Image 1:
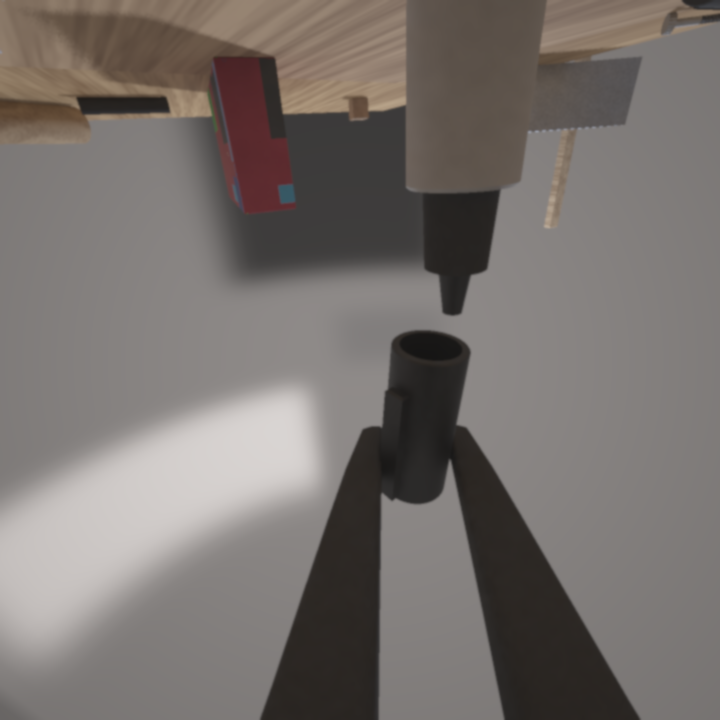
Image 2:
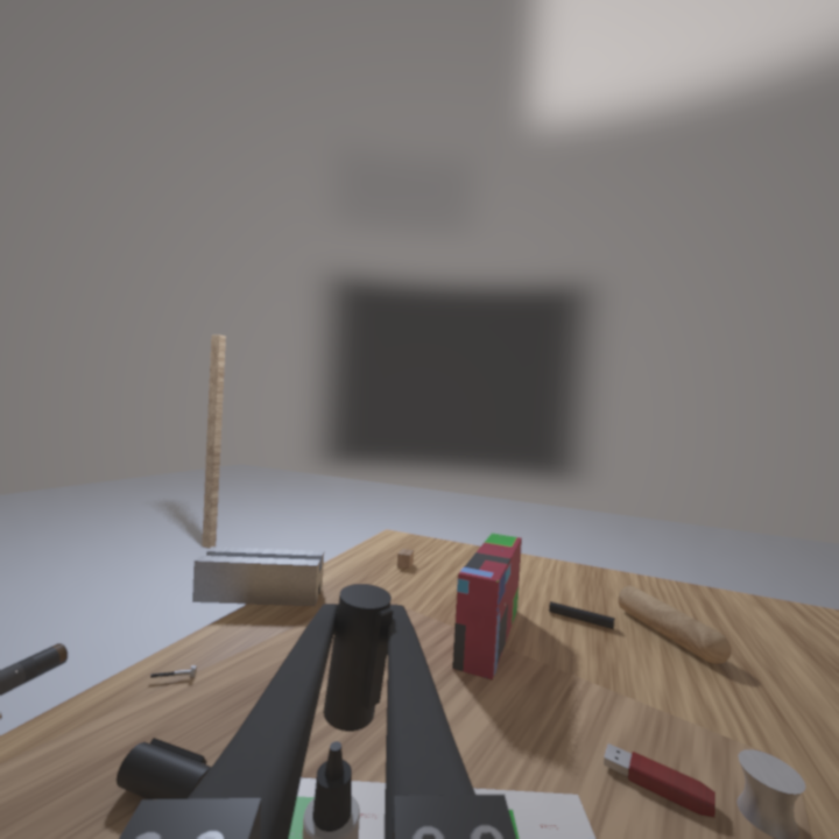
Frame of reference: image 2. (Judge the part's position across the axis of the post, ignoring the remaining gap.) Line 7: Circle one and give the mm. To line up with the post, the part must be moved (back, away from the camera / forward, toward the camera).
Forward, toward the camera, 2.8 mm

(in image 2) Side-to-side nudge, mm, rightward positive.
-3.9 mm

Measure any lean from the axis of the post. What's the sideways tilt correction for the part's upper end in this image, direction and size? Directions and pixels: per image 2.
Left, 4.9°

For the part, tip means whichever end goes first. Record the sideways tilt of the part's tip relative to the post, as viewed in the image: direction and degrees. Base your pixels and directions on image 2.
Left, 4.9°
